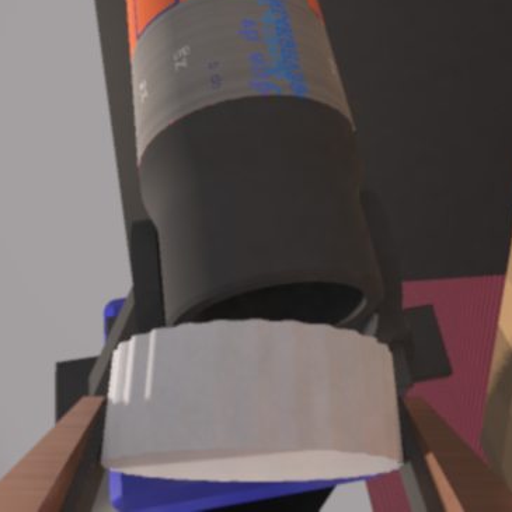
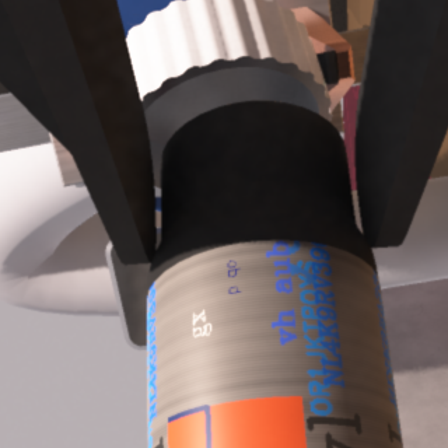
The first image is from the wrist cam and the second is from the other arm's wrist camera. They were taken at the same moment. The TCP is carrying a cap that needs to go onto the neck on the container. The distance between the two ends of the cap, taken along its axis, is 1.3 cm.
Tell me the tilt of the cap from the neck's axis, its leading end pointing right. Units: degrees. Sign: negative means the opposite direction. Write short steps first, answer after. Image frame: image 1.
Leading end at (252, 360)
10 mm back along its center line: (252, 444)
If it were straight, that would be at (265, 442)
The difference has a component of 13.0 px left
At about 8.18 px/mm, that's 13.0 / 8.18 = 1.6 mm
Its back end leans asin(1.6 / 10) = 9° that way, so its leading end points right
Answer: 9

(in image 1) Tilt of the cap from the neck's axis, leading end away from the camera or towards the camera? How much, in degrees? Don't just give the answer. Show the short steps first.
Leading end at (252, 360)
10 mm back along its center line: (252, 444)
If it were straight, that would be at (265, 442)
The difference has a component of 0.3 px away from the camera
At about 1.38 px/mm, that's 0.3 / 1.38 = 0.2 mm
Its back end leans asin(0.2 / 10) = 1° that way, so its leading end points towards the camera
Answer: Towards, 1 degree
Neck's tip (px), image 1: (277, 317)
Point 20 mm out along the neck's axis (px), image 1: (306, 481)
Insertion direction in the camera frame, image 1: [-0.16, -0.82, 0.55]
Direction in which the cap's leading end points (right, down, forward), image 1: [0.00, -0.84, 0.54]
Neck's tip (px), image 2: (253, 163)
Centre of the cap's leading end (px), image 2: (226, 139)
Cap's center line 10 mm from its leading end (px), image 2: (213, 92)
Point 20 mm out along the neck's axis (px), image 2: (246, 68)
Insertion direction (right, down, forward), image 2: [0.05, 0.92, -0.38]
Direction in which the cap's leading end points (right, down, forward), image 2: [0.21, 0.91, -0.35]
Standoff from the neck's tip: 5.1 mm
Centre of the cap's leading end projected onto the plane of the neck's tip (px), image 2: (227, 165)
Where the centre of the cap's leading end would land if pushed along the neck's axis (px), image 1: (247, 322)
